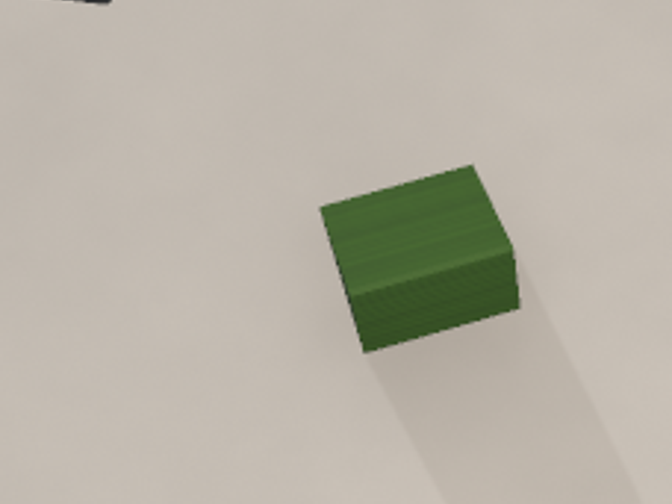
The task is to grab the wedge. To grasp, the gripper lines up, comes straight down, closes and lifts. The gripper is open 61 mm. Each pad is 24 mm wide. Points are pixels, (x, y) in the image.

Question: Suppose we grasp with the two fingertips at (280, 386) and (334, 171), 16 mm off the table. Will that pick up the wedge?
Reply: No
